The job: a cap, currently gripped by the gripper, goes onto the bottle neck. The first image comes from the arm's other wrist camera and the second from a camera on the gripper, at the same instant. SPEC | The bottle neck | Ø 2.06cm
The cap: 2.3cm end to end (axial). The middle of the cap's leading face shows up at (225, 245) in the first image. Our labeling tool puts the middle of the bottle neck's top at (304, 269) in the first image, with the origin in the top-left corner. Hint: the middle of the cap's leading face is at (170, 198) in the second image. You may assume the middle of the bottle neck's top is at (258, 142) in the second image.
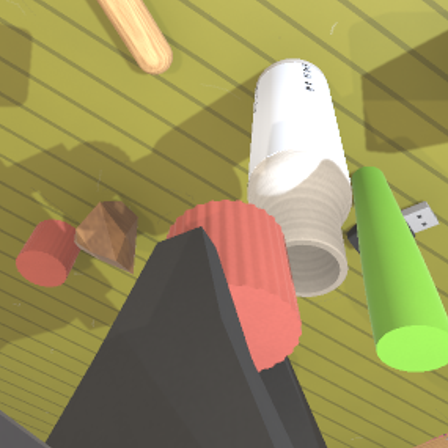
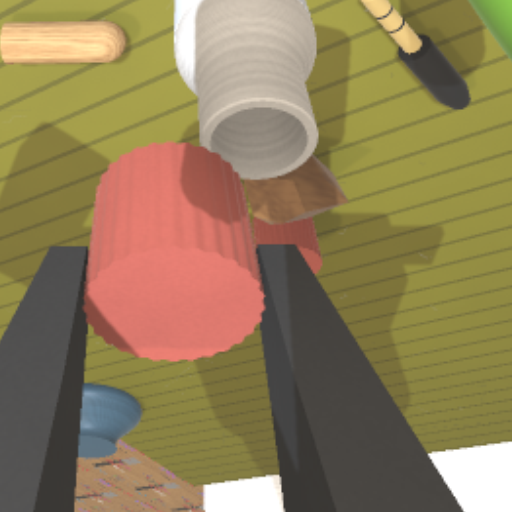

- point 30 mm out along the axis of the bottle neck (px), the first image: (313, 399)
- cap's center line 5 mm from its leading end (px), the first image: (225, 262)
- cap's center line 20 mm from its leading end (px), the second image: (173, 293)
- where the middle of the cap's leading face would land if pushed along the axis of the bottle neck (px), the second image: (170, 190)
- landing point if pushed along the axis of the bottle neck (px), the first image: (225, 239)
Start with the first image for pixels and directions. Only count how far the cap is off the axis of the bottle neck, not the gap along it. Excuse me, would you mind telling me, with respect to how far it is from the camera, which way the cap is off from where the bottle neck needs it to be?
Too near the camera
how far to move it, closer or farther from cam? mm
farther, 8.6 mm
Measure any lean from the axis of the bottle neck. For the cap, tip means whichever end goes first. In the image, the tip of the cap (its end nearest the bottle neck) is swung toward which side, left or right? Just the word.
left
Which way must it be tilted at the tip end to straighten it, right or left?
right
